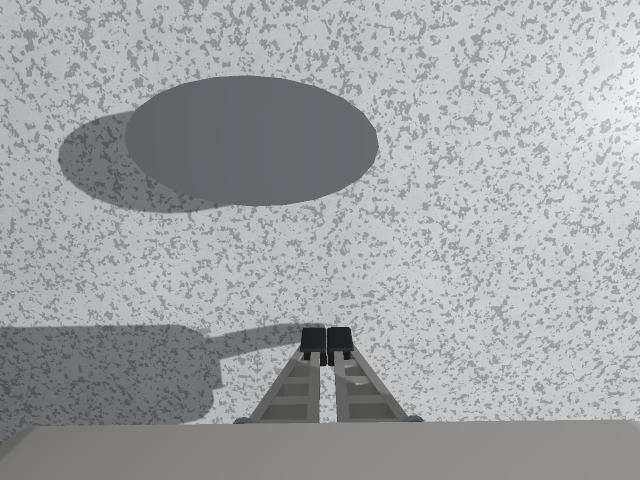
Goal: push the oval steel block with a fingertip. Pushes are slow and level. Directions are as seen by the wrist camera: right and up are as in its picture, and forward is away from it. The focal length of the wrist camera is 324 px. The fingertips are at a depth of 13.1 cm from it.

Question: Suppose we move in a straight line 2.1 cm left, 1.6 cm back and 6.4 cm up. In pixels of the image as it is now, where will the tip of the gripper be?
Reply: (269, 167)

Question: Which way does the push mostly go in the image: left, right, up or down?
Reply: up

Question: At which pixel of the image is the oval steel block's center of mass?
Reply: (259, 145)

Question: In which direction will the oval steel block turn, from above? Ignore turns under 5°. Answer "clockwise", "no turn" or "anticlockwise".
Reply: no turn

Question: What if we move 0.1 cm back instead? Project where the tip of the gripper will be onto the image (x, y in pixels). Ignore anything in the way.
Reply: (326, 335)

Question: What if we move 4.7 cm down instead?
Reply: (326, 450)
